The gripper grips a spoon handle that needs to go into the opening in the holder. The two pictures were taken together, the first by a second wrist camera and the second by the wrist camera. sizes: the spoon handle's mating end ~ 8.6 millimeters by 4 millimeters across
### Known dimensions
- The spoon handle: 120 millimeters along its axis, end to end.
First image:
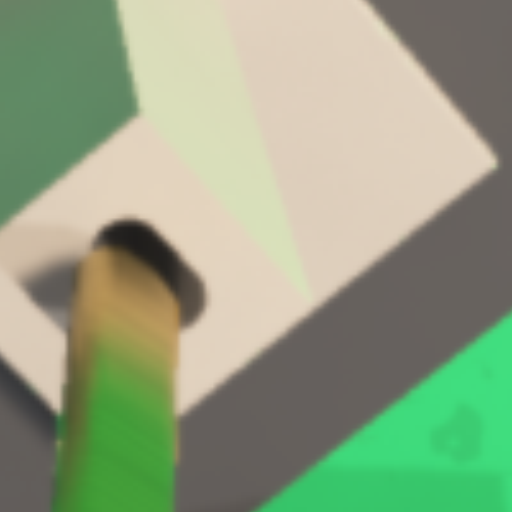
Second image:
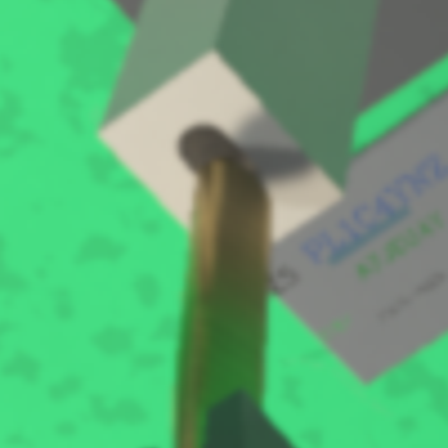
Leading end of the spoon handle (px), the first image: (127, 269)
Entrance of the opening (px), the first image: (148, 276)
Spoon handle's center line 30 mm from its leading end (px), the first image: (115, 477)
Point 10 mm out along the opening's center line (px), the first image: (158, 330)
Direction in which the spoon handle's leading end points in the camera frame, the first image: [0.00, -0.55, 0.84]
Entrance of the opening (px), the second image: (220, 165)
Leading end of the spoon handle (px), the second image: (236, 174)
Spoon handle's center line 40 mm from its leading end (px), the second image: (219, 384)
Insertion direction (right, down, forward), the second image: [0.10, -0.60, 0.79]
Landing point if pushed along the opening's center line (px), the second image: (236, 172)
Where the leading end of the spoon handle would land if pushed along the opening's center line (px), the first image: (127, 267)

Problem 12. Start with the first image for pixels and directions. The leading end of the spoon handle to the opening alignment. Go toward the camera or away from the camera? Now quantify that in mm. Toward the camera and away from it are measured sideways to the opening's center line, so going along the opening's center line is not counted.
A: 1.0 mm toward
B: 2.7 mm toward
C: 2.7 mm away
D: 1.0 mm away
D

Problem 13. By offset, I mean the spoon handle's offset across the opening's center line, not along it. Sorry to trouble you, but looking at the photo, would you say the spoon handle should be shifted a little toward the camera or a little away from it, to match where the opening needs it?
away

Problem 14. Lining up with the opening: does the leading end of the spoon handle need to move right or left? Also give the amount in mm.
Right, 1.4 mm

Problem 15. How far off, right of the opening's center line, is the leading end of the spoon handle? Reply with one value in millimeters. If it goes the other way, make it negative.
-1.4

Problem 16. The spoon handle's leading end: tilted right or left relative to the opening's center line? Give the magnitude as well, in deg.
Right, 6.1°

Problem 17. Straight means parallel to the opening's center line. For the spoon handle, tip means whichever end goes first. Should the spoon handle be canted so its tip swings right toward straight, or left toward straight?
Left

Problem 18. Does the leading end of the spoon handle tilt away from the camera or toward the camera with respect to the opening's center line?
Toward

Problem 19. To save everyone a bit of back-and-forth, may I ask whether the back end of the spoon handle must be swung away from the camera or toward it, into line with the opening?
Toward

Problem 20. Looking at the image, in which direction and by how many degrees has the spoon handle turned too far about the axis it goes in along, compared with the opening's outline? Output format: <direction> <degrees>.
counterclockwise 13.4

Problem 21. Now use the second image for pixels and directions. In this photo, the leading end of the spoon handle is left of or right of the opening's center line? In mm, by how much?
Right, 1.7 mm

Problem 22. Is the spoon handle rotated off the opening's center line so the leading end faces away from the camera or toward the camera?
Away

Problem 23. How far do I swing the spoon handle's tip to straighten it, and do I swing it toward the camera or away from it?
5.5°, toward the camera
